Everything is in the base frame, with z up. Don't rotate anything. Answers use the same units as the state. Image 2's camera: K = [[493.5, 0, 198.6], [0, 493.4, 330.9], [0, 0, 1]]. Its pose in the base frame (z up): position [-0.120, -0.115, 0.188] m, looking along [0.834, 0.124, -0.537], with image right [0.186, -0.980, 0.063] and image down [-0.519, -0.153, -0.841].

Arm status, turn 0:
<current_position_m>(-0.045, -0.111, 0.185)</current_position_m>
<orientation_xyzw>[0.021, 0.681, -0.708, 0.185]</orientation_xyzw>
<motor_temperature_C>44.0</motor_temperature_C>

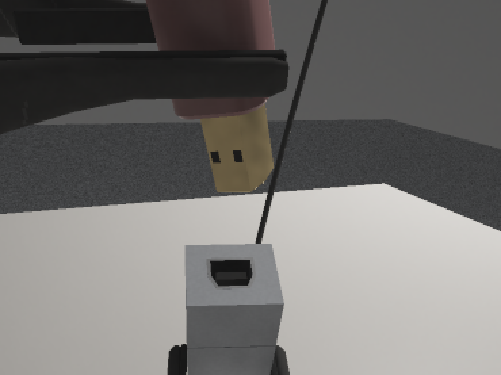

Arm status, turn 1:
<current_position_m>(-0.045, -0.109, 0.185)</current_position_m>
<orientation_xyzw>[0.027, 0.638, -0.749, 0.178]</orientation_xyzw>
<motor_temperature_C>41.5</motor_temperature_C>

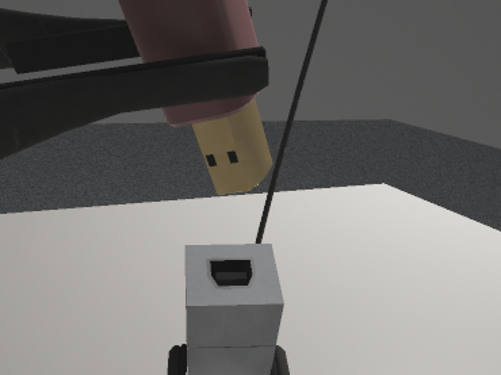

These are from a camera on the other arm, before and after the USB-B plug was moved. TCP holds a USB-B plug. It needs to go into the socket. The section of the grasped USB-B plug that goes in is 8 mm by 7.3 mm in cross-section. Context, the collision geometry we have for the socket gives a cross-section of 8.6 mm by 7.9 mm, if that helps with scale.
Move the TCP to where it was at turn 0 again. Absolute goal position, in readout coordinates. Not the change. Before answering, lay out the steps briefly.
Now at (-0.045, -0.109, 0.185)
Move by (0.000, -0.002, 0.000)
x: -0.045 + 0.000 = -0.045
y: -0.109 - 0.002 = -0.111
z: 0.185 + 0.000 = 0.185
Final answer: (-0.045, -0.111, 0.185)
